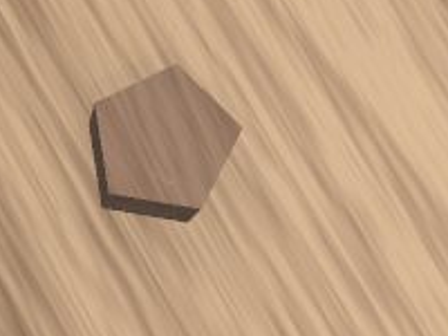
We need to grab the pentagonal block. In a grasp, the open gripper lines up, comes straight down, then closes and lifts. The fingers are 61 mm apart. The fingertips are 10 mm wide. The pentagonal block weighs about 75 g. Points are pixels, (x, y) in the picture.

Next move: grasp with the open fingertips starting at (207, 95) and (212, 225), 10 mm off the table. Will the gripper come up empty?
Yes
